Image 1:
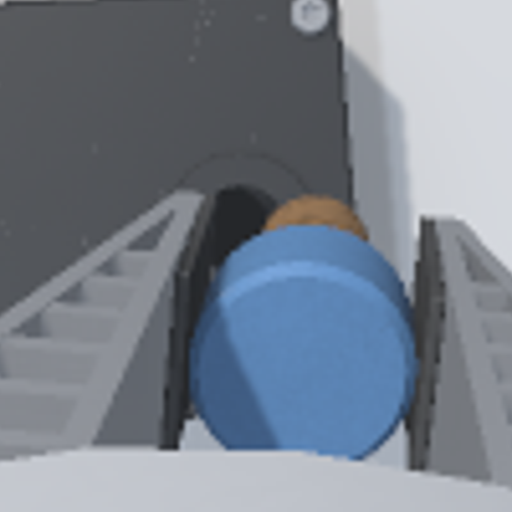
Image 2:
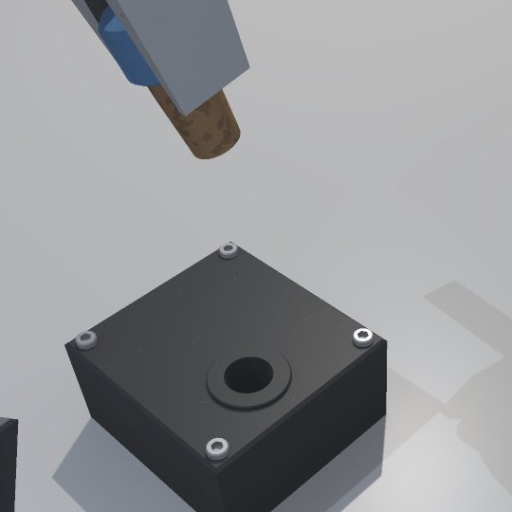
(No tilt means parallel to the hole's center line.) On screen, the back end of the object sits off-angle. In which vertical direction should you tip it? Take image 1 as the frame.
Up
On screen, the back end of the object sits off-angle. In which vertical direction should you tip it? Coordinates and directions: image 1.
Up
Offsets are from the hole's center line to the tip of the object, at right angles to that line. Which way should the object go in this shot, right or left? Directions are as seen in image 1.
It should go left.
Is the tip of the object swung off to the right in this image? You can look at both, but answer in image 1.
Yes.
